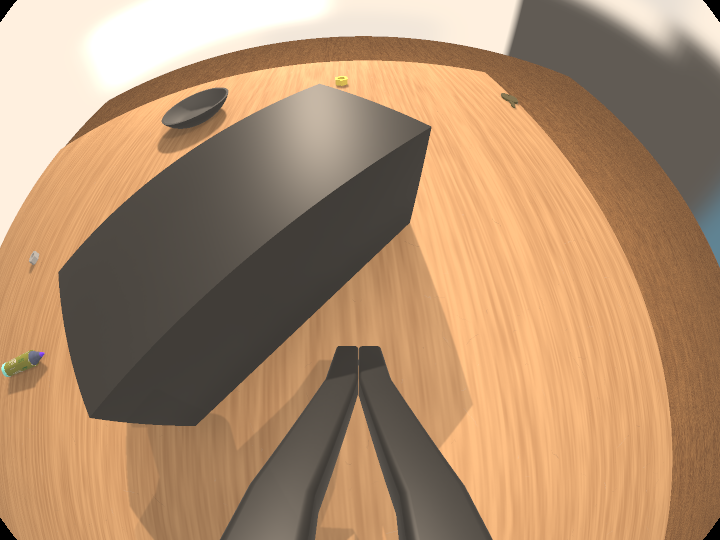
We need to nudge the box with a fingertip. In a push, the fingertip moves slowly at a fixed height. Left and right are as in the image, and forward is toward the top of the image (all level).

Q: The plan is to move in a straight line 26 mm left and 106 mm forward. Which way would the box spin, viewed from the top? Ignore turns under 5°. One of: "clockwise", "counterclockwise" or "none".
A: counterclockwise

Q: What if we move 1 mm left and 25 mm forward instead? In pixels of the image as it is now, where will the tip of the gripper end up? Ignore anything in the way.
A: (356, 304)
